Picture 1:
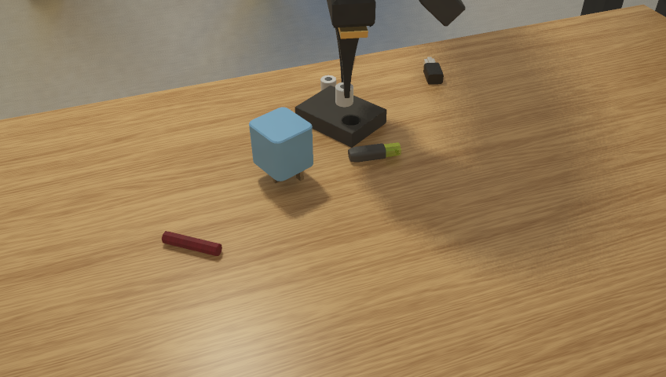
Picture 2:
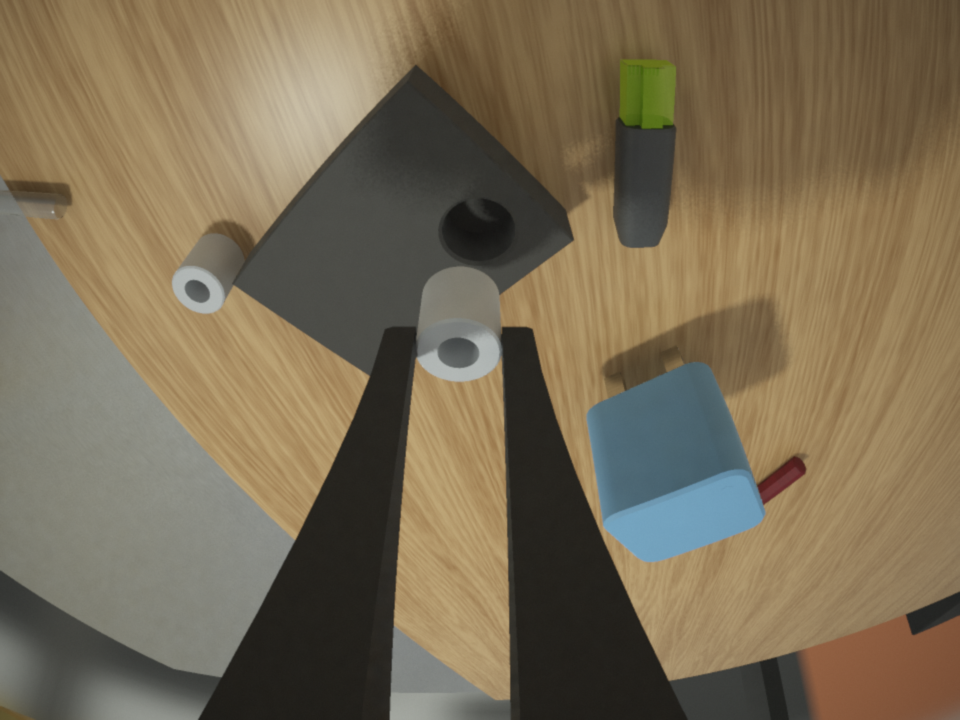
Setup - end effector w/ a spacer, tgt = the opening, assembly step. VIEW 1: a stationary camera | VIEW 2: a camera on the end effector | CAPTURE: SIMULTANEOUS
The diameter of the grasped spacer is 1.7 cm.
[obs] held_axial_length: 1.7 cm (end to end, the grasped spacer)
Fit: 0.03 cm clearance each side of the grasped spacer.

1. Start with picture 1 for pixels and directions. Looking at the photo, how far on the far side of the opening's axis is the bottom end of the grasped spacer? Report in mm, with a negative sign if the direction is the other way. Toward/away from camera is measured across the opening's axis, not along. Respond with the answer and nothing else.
+3

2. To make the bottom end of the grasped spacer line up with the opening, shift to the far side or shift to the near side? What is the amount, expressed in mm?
near side, 3 mm
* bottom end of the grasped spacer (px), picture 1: (344, 102)
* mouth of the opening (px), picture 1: (351, 119)
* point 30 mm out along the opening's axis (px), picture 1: (351, 93)
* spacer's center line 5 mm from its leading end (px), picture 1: (344, 97)
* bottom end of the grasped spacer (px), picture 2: (460, 298)
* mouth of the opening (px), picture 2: (478, 232)
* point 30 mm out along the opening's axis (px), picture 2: (478, 310)
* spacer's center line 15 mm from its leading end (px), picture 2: (458, 344)
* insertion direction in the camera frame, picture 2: [0.00, -0.70, 0.72]
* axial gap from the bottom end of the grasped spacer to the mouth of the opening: 18 mm
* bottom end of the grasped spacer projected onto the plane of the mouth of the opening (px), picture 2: (462, 254)
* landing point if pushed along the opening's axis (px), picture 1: (344, 118)
